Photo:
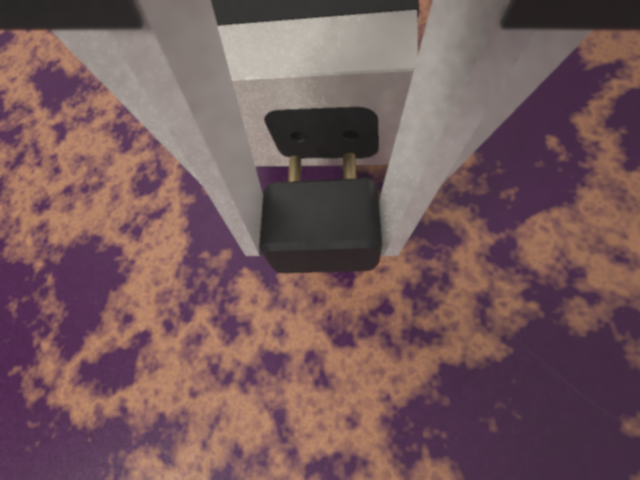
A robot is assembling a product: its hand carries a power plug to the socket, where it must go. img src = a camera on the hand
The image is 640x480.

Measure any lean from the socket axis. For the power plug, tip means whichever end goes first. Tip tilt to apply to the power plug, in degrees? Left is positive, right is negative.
-4.1°
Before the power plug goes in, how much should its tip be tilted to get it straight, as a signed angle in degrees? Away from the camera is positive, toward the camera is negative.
-5.5°
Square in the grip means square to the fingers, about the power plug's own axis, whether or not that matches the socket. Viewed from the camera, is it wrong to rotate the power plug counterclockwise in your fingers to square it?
Yes
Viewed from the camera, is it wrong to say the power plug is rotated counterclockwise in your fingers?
No
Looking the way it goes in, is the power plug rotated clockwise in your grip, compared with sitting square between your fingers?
No
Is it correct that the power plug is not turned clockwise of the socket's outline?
No
